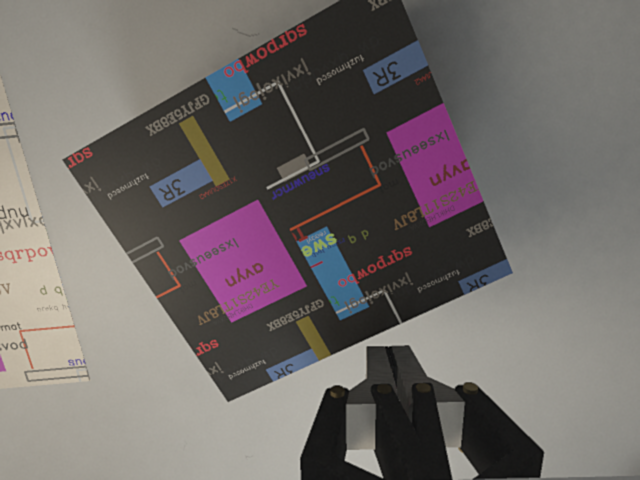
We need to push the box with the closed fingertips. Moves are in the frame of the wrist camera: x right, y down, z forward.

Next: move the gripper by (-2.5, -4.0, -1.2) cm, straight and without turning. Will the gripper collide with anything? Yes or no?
Yes
